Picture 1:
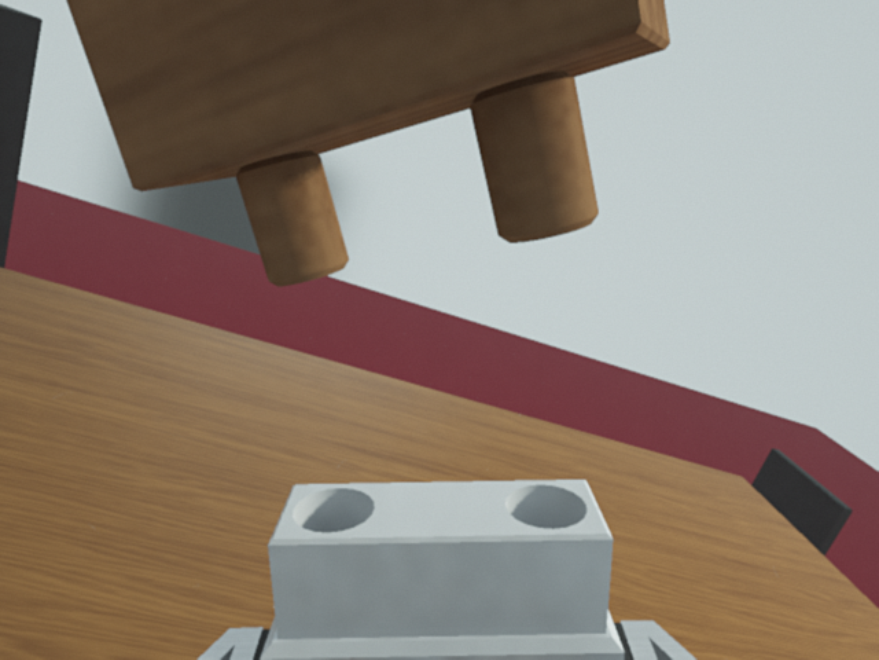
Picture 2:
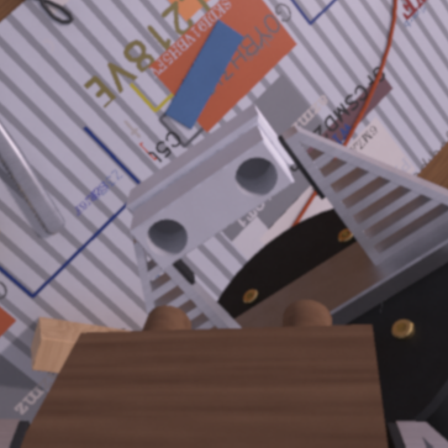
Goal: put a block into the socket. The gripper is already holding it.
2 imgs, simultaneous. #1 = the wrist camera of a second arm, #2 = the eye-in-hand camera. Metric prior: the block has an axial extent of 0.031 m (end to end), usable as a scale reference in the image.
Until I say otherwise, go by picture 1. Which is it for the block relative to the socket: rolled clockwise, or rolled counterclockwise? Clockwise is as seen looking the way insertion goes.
Clockwise

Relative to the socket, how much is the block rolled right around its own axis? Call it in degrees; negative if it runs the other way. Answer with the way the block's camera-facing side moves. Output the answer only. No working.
-26

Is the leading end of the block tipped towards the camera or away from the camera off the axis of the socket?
Towards

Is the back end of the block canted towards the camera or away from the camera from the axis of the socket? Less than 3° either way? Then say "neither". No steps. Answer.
neither

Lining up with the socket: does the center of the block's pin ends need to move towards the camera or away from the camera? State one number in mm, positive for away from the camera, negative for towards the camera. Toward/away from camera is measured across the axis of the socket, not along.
7.6

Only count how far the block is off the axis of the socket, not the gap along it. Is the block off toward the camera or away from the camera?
toward the camera
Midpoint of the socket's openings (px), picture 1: (440, 507)
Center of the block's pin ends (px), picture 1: (417, 256)
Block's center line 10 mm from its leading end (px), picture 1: (386, 133)
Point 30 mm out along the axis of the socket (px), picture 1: (435, 223)
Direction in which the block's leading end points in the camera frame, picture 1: [0.24, 0.94, 0.23]
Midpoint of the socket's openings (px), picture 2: (211, 208)
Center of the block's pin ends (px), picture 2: (236, 318)
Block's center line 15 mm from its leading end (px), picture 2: (222, 392)
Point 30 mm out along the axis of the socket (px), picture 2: (217, 287)
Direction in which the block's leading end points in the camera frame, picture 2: [0.17, -0.40, 0.90]
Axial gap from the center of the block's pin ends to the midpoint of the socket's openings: 28.2 mm
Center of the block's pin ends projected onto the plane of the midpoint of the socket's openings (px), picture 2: (226, 238)
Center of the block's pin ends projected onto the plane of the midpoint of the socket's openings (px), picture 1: (424, 551)
